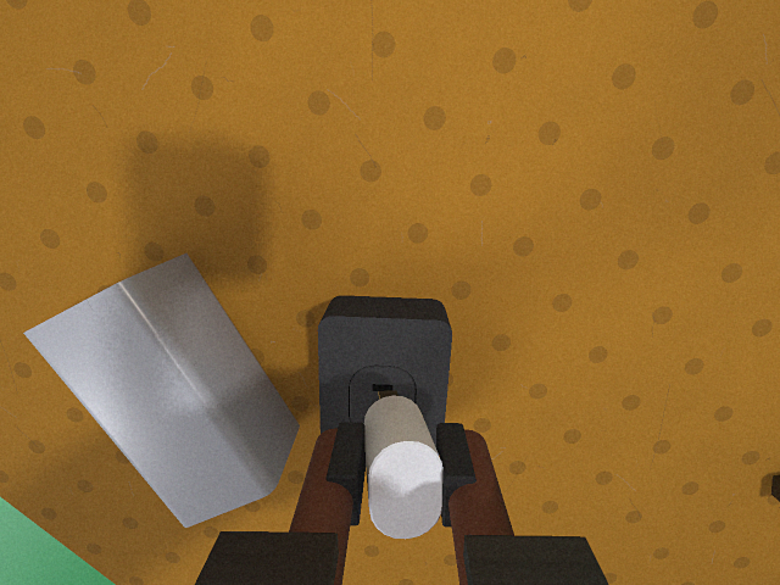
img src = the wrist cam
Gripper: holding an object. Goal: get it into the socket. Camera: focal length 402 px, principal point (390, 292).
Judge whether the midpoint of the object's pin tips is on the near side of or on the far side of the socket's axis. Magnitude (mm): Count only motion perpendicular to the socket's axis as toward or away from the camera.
Near side, 3 mm

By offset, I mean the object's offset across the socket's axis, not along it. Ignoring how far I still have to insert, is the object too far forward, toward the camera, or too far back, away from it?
It's too far forward.
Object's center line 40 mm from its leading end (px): (403, 477)

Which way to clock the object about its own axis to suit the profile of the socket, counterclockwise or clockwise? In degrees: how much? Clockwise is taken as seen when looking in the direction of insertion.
Clockwise, 2 degrees
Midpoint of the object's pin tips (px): (387, 409)

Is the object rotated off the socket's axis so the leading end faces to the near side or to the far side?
Far side

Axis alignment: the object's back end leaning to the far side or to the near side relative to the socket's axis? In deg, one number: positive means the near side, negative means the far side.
11
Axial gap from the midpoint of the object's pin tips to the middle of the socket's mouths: 8 mm
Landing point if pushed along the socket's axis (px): (388, 397)
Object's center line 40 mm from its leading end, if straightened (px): (383, 501)

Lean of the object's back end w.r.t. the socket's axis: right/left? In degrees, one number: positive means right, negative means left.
7

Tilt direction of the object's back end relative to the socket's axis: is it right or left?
Right
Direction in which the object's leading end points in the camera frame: [-0.10, -0.14, 0.99]
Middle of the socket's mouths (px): (382, 403)

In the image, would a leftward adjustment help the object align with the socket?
Yes

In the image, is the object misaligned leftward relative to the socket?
No
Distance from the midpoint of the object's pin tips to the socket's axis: 3 mm
